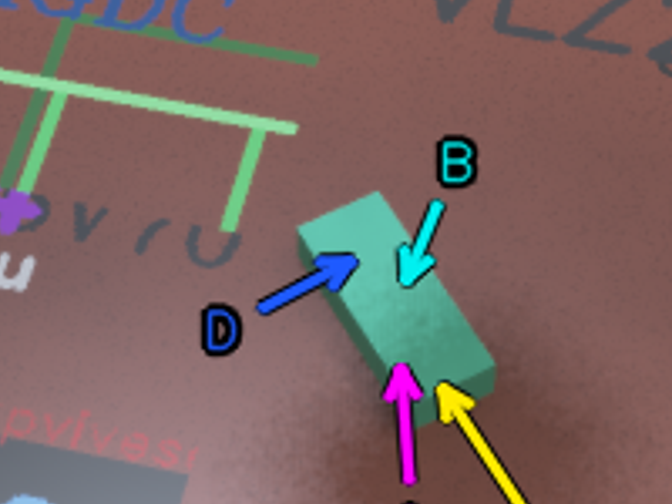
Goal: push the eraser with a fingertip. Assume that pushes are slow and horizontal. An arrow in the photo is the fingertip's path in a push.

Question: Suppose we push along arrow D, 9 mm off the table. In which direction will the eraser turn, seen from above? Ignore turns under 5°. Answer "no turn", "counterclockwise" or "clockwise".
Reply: clockwise
